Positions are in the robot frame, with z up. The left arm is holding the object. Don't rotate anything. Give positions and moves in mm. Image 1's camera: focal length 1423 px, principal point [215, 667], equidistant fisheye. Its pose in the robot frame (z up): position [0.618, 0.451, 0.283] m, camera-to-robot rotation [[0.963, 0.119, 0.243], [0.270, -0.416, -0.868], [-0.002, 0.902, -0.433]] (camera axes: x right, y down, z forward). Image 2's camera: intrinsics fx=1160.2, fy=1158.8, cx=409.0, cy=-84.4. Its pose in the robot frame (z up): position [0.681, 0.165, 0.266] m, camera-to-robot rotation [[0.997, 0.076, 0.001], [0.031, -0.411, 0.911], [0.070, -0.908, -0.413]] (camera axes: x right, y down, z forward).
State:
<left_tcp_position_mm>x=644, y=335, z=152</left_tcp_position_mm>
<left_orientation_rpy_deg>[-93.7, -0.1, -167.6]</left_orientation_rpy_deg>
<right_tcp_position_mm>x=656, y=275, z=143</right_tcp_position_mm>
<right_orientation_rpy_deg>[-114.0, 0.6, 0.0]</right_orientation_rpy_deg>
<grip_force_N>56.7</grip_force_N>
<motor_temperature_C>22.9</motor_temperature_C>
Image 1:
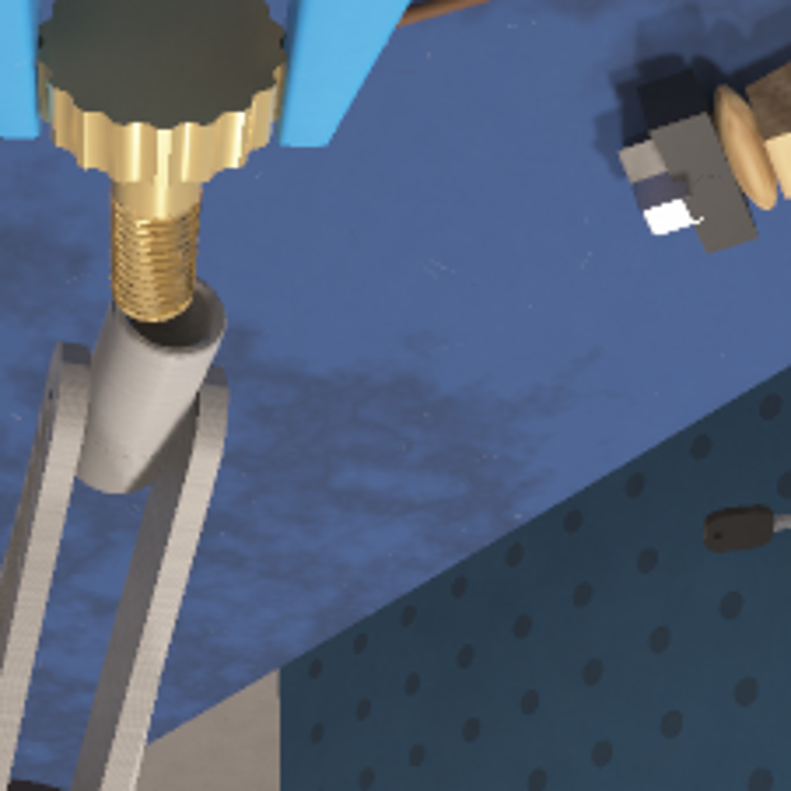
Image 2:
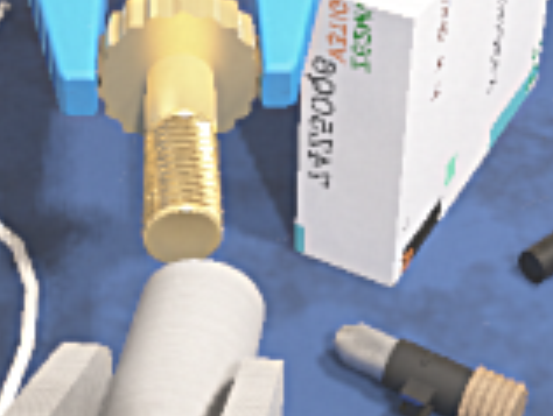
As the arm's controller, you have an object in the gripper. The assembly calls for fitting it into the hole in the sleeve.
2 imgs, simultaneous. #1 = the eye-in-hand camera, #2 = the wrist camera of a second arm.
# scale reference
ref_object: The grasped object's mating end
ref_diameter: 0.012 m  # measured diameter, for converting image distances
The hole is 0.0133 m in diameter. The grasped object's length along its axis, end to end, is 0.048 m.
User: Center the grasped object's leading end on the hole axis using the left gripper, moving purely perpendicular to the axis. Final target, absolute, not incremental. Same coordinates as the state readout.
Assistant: x=649, y=335, z=148

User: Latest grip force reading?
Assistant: 56.7 N
